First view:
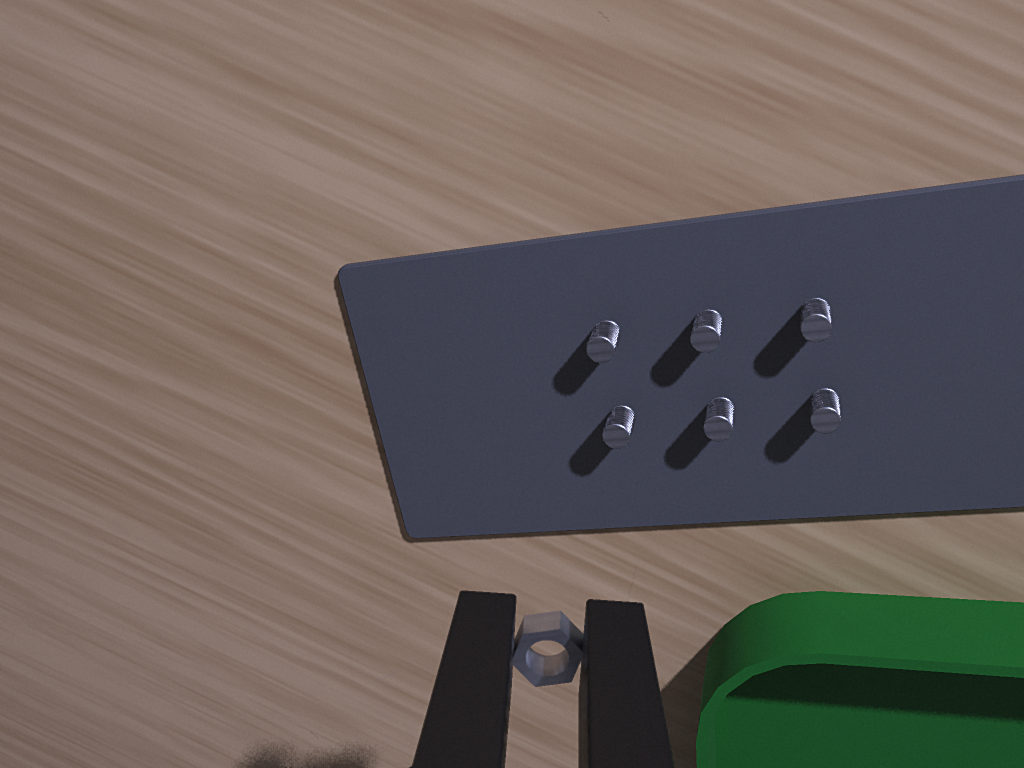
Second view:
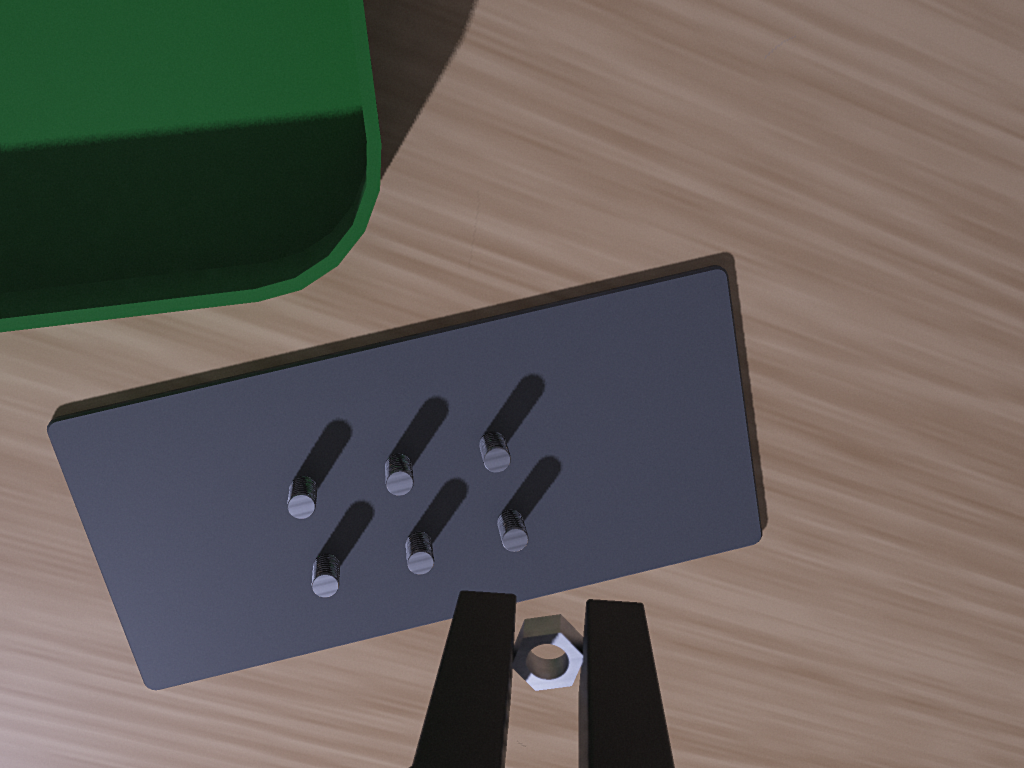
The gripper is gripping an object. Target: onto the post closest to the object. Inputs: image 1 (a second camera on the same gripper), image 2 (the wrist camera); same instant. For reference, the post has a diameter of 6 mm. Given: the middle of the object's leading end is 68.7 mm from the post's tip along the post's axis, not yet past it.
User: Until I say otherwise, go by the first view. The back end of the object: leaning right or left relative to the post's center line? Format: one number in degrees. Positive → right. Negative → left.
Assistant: +9
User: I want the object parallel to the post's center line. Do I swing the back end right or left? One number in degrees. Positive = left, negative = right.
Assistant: +9
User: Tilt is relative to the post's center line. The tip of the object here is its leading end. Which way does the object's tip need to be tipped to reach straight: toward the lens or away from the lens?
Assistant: Toward the lens, by 5°.
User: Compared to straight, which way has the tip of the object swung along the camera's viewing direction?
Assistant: Away from the camera
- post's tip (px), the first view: [615, 436]
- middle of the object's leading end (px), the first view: [548, 638]
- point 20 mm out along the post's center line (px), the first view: [600, 483]
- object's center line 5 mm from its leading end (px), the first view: [547, 657]
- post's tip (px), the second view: [497, 460]
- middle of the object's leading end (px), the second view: [548, 641]
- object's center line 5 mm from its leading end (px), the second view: [547, 661]
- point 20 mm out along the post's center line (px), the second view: [509, 502]
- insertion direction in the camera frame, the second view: [-0.13, -0.34, 0.93]
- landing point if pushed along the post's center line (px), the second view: [497, 460]
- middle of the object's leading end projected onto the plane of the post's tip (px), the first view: [615, 436]
